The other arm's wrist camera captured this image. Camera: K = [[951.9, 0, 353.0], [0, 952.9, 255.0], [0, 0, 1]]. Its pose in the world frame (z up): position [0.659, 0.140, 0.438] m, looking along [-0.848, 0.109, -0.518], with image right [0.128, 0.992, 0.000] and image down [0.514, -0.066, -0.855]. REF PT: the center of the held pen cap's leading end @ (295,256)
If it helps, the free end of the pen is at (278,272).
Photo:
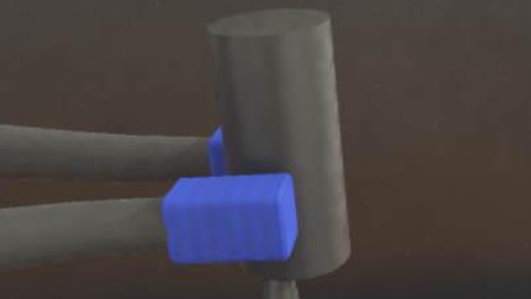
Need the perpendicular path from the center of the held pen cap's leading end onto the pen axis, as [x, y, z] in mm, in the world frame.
[-0.6, -2.6, -0.1]
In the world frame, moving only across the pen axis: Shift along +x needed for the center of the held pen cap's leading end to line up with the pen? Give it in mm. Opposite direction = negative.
-0.6
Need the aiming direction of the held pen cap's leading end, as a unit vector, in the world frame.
[0.11, 0.06, -0.99]
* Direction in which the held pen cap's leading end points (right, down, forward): [0.08, 0.90, 0.43]
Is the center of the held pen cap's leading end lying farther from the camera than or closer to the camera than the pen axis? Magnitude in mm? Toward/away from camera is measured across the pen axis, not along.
Closer, 0.5 mm
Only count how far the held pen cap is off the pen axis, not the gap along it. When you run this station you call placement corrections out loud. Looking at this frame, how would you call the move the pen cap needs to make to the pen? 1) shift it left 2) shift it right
1
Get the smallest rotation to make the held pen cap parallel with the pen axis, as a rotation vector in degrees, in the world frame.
[-2, -2, 0]
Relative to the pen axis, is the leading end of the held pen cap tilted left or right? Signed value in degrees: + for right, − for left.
2
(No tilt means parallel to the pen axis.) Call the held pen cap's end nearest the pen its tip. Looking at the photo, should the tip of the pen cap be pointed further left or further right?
It should be pointed further left.
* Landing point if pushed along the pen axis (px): (296,272)
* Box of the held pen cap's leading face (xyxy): [240, 233, 350, 282]
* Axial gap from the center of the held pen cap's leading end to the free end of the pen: 2.5 mm
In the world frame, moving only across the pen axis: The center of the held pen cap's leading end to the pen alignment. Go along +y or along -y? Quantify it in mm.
-y, 2.6 mm
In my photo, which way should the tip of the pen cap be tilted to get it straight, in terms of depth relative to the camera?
Toward the camera
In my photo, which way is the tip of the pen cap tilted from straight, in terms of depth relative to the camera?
Away from the camera
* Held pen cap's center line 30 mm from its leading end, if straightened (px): (281,57)
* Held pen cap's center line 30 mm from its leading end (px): (272,59)
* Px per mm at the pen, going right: 6.6
